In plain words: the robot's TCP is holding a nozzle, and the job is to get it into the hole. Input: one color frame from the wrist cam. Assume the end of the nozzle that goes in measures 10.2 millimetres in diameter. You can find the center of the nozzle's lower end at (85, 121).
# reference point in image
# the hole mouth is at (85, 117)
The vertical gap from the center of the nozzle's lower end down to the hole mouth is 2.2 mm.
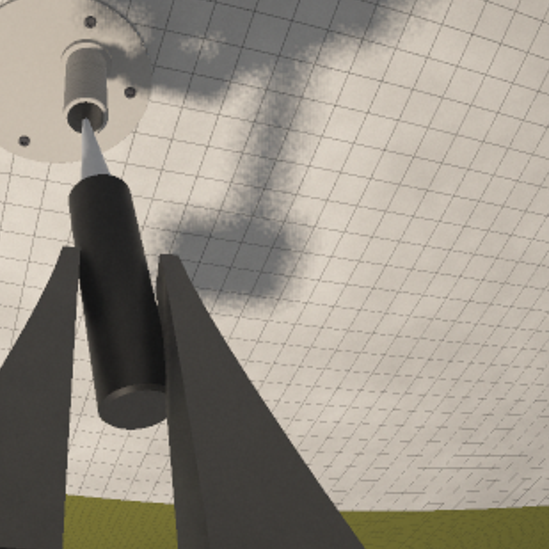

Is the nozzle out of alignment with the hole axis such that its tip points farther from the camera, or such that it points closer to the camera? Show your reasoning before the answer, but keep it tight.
If it were straight, the nozzle would be seen about 31° from end-on
It's seen about 36° from end-on
Its rear end leans 36 - 31 = 5° farther from the camera, so its tip points closer to the camera
Answer: Closer
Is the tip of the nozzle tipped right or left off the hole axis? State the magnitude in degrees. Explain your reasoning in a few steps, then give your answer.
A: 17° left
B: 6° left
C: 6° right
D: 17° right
Tip at (85, 121)
50 mm back along its center line: (106, 232)
If it were straight, that would be at (85, 221)
The difference has a component of 21.2 px right
At about 3.9 px/mm, that's 21.2 / 3.9 = 5.4 mm
Its rear end leans asin(5.4 / 50) = 6° that way, so its tip points left
Answer: B
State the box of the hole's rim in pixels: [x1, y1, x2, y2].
[67, 101, 104, 133]
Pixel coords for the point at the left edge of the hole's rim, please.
(66, 117)
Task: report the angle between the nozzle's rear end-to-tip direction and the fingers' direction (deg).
19
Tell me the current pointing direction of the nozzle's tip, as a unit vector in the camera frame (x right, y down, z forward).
[-0.14, -0.64, 0.75]
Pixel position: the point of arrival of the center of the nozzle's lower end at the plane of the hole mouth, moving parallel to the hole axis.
(85, 117)
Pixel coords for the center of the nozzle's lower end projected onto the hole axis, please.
(85, 121)
